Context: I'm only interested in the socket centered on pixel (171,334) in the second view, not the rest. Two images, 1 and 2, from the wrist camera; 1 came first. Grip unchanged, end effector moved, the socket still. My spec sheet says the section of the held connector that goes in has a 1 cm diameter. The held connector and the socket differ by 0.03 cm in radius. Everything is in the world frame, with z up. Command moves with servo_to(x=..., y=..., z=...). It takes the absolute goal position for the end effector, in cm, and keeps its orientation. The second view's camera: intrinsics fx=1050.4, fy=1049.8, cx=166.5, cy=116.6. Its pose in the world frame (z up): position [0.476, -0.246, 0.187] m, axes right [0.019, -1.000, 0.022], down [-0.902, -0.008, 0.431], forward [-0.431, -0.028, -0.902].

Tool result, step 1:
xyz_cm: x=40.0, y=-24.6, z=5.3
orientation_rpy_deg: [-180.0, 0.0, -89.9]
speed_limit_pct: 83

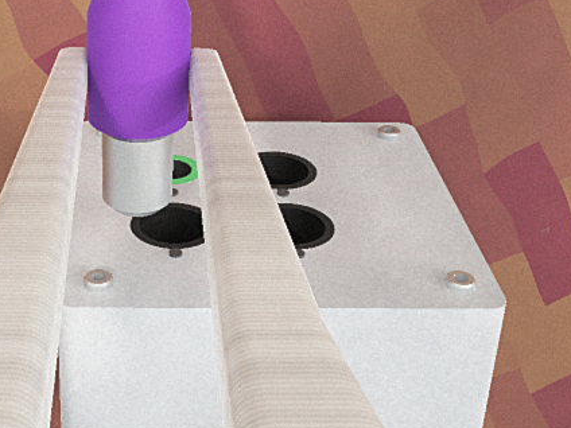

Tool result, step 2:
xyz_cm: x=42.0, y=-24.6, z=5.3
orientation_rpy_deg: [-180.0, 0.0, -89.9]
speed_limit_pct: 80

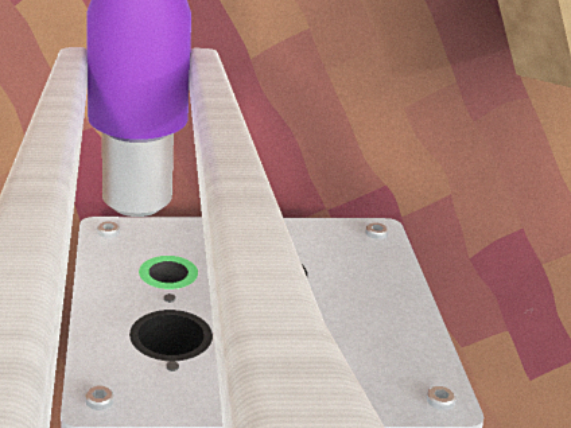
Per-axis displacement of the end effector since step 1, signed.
x=2.0, y=0.0, z=0.0
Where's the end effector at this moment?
x=42.0, y=-24.6, z=5.3
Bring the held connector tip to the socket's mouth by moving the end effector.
servo_to(x=39.2, y=-25.2, z=4.7)
